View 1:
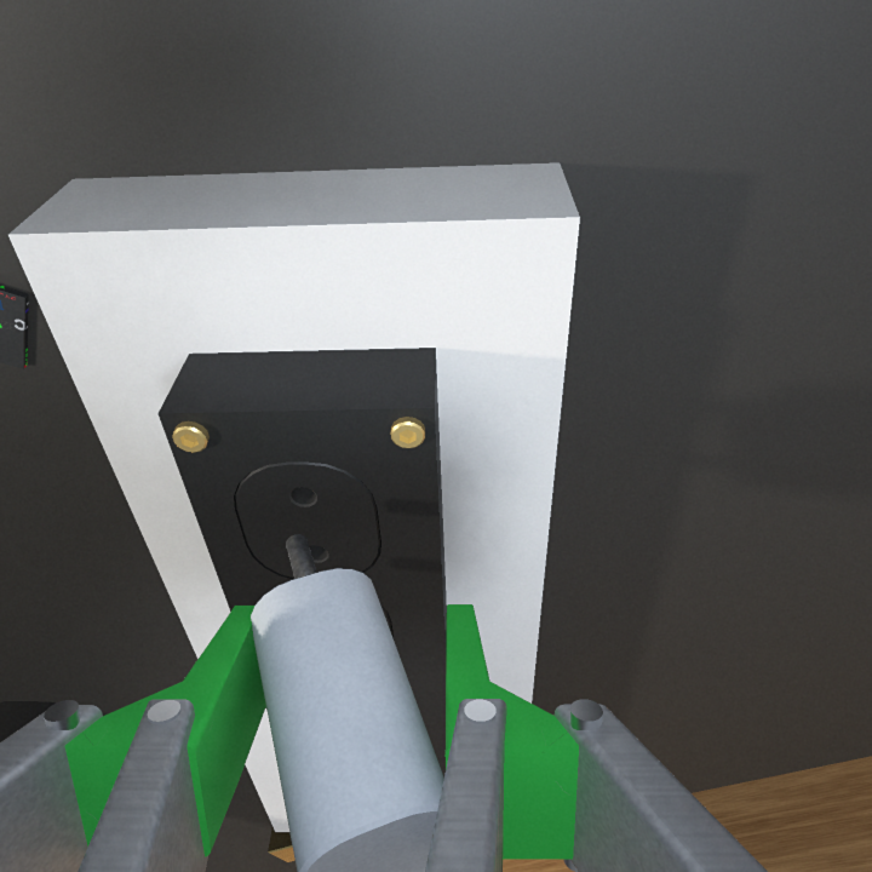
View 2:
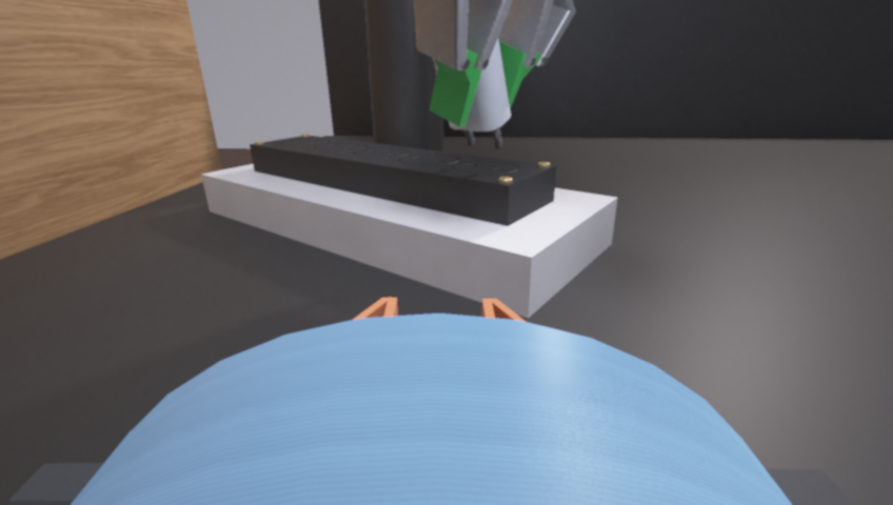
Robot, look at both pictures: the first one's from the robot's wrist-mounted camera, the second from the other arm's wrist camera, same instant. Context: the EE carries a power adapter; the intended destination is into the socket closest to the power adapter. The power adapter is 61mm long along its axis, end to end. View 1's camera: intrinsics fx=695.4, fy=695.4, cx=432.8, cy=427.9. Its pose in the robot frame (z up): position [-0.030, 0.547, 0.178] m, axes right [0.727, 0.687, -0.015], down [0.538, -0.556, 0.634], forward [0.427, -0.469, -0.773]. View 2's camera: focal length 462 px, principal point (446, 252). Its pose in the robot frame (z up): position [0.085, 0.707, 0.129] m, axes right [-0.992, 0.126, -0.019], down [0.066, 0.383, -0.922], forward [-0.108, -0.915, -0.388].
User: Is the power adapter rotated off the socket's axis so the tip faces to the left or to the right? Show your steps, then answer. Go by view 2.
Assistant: Tip at (485, 145)
20 mm back along its center line: (478, 113)
If it were straight, that would be at (485, 109)
The difference has a component of 7.0 px to the left
At about 1.8 px/mm, that's 7.0 / 1.8 = 3.9 mm
Its rear end leans asin(3.9 / 20) = 11° that way, so its tip points to the right
So: Right

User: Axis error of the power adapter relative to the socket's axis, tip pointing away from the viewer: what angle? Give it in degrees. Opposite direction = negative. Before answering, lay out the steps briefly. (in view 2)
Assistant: If it were straight, the power adapter would be seen about 80° from end-on
It's seen about 63° from end-on
Its rear end leans 80 - 63 = 17° toward the viewer, so its tip points away from the viewer
So: 17

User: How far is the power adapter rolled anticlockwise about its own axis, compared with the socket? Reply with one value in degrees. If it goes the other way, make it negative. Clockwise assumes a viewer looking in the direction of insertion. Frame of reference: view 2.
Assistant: -1
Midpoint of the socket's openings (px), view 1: (309, 526)
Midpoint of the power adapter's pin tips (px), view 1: (302, 569)
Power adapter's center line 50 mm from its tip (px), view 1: (365, 798)
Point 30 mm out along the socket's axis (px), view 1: (286, 641)
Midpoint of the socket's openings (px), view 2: (485, 167)
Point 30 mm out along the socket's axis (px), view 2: (485, 114)
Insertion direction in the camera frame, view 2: [0.02, 0.92, 0.39]
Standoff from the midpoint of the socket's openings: 12.4 mm
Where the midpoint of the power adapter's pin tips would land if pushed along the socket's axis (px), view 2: (484, 167)
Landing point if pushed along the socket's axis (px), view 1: (311, 526)
